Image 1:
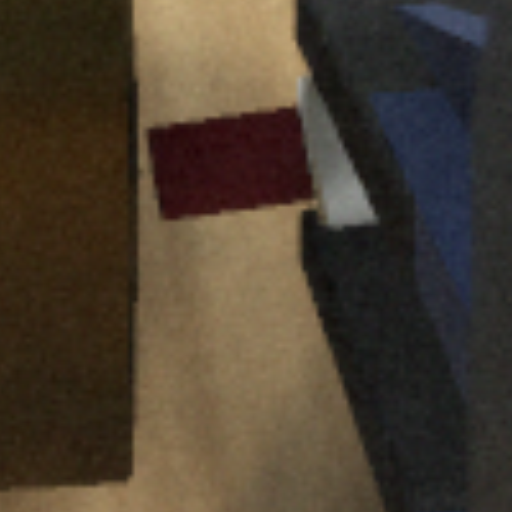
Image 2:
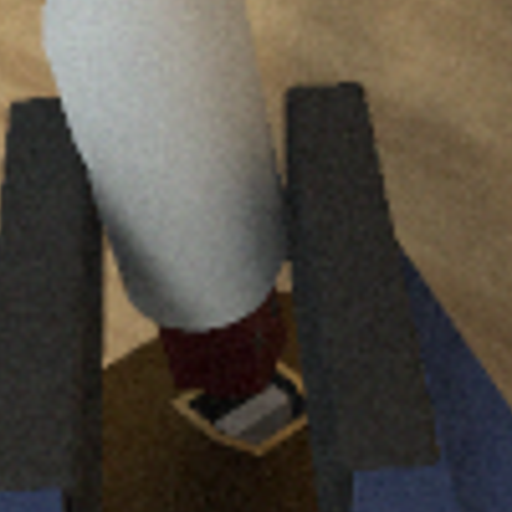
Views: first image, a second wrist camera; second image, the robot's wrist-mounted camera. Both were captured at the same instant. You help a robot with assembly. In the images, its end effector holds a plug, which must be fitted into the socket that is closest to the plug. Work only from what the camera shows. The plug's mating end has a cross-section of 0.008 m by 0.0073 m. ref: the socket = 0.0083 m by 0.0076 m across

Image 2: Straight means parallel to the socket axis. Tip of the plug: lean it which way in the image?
Left
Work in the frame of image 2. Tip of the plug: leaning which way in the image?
Right
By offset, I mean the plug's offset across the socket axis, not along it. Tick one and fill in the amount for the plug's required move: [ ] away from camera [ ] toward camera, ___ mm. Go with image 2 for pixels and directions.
Toward camera, 1 mm
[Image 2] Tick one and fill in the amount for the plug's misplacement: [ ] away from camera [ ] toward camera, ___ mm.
Away from camera, 1 mm
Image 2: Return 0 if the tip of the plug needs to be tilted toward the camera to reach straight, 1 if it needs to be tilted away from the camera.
0
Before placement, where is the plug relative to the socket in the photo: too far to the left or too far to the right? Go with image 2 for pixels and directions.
It's too far to the left.
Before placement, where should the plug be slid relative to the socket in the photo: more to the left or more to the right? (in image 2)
It should be slid more to the right.
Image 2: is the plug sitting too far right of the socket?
no
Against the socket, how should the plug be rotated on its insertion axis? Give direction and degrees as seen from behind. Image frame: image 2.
Clockwise 26°
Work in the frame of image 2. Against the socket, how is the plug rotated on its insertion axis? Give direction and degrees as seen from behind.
Anticlockwise 26°
